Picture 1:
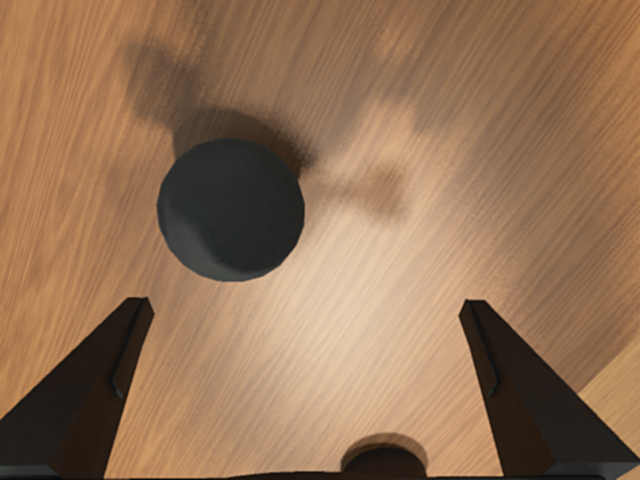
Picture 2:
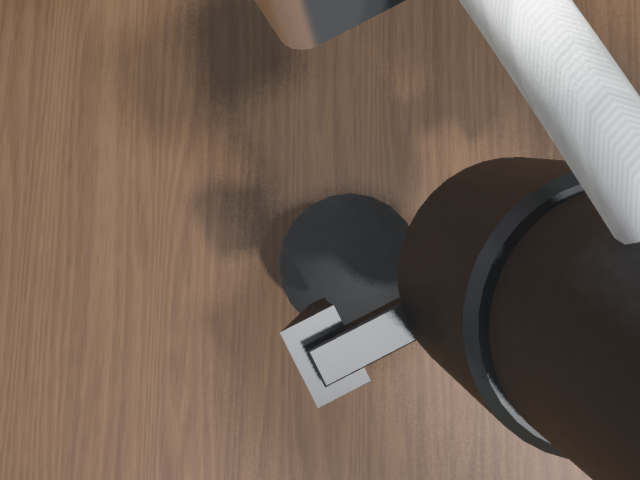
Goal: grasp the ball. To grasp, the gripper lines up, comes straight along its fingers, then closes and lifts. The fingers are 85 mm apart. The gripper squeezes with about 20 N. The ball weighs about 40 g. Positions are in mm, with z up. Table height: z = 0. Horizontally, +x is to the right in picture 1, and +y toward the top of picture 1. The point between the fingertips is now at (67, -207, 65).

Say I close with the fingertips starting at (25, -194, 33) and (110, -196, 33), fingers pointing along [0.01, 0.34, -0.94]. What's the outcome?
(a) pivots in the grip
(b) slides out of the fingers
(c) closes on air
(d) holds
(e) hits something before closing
e
